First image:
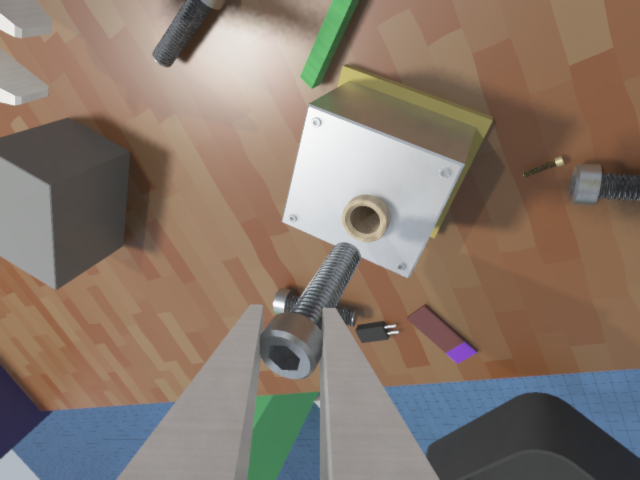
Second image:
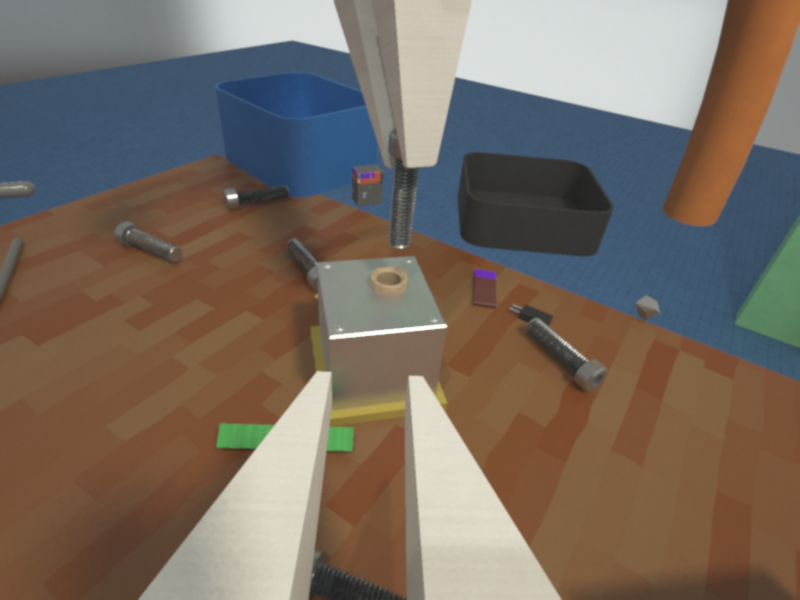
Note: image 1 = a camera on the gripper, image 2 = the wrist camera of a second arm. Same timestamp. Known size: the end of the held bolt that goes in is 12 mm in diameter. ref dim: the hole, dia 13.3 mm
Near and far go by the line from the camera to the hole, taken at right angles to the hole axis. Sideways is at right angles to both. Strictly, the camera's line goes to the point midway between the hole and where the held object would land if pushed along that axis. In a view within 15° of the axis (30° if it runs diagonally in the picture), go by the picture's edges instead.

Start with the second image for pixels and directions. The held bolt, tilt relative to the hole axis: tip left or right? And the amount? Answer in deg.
1.0 deg left
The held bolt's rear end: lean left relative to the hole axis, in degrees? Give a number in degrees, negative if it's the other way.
-1.0
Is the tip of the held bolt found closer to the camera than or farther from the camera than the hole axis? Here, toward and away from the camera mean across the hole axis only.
Farther
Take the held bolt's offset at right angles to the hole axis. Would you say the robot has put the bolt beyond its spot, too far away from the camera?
Yes
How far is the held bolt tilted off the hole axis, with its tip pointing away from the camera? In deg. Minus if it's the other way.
-1.0
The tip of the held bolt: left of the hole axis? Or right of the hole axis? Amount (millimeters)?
4.0 mm right
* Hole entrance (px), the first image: [363, 221]
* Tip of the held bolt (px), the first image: [346, 254]
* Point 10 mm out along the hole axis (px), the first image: [356, 232]
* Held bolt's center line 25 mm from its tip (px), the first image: [323, 292]
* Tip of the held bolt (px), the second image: [399, 242]
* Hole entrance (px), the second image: [389, 276]
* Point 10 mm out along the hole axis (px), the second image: [390, 260]
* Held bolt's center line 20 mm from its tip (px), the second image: [402, 207]
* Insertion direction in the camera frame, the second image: [-0.07, 0.79, 0.61]
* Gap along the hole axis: 20.2 mm
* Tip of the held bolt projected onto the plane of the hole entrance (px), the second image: [396, 275]
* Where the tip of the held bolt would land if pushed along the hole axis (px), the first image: [362, 230]
